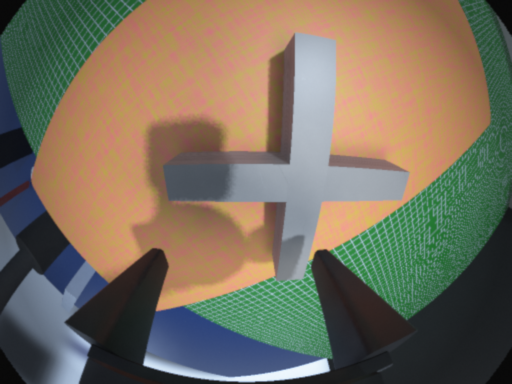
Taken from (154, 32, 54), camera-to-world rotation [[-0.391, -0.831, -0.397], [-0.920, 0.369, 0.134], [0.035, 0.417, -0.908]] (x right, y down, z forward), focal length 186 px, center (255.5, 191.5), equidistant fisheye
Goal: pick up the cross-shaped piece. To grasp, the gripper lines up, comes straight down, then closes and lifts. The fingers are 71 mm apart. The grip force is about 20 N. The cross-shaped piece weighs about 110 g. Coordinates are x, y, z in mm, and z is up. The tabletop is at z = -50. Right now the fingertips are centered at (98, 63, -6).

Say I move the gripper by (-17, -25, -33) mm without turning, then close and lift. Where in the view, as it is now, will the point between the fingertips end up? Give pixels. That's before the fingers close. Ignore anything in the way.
(287, 229)

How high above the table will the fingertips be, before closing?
11 mm

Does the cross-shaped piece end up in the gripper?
Yes.

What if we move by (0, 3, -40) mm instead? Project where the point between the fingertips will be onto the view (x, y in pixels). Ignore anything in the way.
(235, 218)
